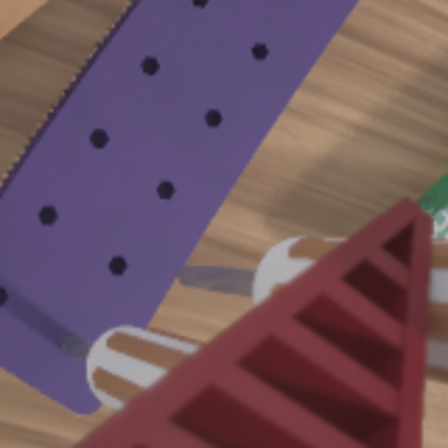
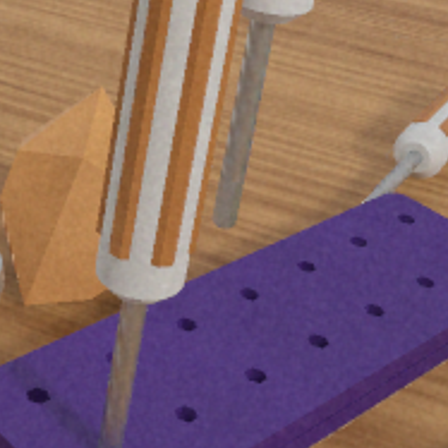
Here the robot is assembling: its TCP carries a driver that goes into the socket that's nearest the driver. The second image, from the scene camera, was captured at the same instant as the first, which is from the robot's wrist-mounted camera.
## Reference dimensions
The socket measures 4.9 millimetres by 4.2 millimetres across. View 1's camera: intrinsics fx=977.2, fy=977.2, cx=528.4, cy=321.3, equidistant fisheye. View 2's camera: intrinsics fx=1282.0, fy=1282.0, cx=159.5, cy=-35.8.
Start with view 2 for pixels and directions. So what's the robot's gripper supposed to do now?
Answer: It's lined up and straight, so push it straight in.
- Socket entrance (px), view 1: (117,265)
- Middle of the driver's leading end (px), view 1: (187,275)
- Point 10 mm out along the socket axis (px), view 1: (131,267)
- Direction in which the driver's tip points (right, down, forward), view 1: [-0.67, -0.09, 0.74]
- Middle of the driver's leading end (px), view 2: (223,223)
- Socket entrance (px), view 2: (186,413)
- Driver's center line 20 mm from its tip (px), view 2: (242,126)
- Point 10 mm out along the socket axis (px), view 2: (194,371)
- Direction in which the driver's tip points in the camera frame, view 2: [-0.15, 0.93, 0.33]
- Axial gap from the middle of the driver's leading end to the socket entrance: 43 mm
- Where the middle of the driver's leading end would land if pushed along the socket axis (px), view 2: (185,414)
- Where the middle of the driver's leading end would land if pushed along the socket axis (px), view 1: (117,266)
